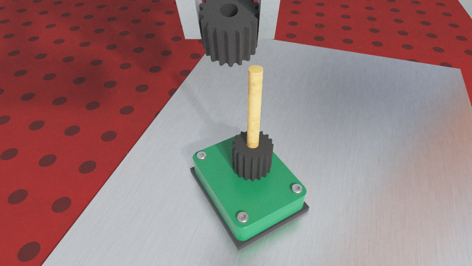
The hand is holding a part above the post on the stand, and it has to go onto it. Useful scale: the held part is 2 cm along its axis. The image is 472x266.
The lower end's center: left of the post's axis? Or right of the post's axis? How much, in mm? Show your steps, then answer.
Lower end at (230, 44), post at (255, 69)
Gap along the axis ≈ 11.0 mm
Pushed straight on, it lands at (230, 66)
Its miss has a component of 25.0 px left
Scale that way ≈ 2.17 px/mm
Offset = 25.0 / 2.17 = 11.5 mm
Answer: Left, 11.5 mm

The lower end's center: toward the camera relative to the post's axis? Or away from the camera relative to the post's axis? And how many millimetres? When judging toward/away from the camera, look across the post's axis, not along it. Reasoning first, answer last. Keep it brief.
Lower end at (230, 44), post at (255, 69)
Gap along the axis ≈ 11.0 mm
Pushed straight on, it lands at (230, 66)
Its miss has a component of 2.3 px away from the camera
Scale that way ≈ 1.21 px/mm
Offset = 2.3 / 1.21 = 1.9 mm
Answer: Away, 1.9 mm

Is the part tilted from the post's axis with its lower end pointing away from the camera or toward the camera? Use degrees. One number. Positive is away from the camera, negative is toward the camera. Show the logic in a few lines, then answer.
Lower end at (230, 44)
10 mm back along its center line: (229, 28)
If it were straight, that would be at (229, 23)
The difference has a component of 4.0 px toward the camera
At about 1.12 px/mm, that's 4.0 / 1.12 = 3.6 mm
Its tail end leans asin(3.6 / 10) = 21° that way, so its lower end points away from the camera
Answer: 21
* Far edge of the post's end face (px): (255, 65)
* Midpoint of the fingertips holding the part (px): (229, 23)
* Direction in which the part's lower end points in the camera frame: [0.00, 0.42, 0.91]
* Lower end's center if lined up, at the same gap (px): (256, 47)
